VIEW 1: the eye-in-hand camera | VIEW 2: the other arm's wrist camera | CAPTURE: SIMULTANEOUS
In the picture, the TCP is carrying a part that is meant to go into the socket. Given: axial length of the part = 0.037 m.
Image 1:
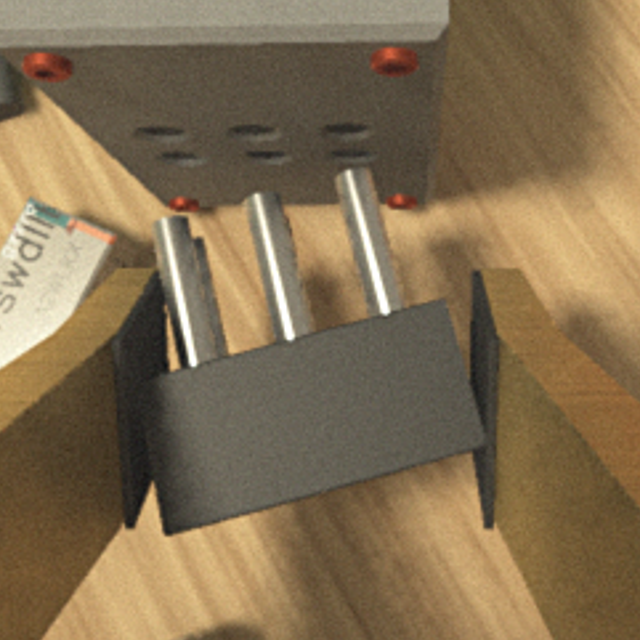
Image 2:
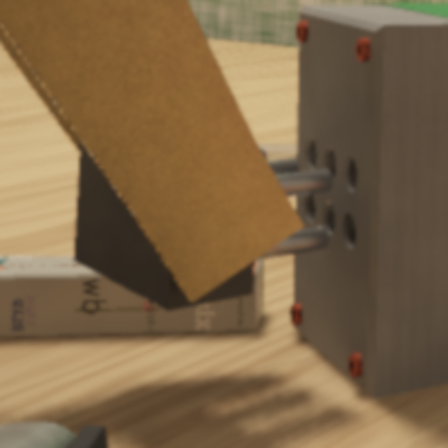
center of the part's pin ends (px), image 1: (266, 209)
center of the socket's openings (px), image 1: (259, 146)
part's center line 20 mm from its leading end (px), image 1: (301, 356)
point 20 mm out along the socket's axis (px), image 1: (255, 293)
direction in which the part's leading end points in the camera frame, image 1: [-0.26, -0.92, 0.31]
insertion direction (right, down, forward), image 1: [0.00, -0.96, 0.28]
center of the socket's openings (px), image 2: (329, 190)
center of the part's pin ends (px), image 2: (290, 196)
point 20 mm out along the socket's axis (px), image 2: (235, 200)
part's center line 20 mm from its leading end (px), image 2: (203, 209)
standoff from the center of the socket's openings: 9 mm
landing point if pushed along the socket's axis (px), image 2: (331, 192)
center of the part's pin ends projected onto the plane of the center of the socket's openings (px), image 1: (268, 146)
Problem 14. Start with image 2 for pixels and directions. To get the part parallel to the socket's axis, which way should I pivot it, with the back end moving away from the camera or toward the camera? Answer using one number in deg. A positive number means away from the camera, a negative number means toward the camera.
+15
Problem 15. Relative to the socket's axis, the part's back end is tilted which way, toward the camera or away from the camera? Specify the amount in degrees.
15° toward
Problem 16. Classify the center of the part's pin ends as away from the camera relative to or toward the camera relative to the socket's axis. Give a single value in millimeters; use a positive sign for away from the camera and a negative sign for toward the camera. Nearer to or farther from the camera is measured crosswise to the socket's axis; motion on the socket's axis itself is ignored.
-1
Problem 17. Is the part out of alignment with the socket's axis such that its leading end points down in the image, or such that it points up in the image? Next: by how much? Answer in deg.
2° up
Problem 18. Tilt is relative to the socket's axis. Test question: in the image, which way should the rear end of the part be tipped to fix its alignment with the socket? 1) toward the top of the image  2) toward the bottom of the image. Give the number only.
1
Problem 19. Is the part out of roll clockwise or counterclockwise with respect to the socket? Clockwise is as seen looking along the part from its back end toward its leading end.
clockwise
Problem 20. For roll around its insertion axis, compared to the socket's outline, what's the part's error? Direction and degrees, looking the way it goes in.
Clockwise 2°
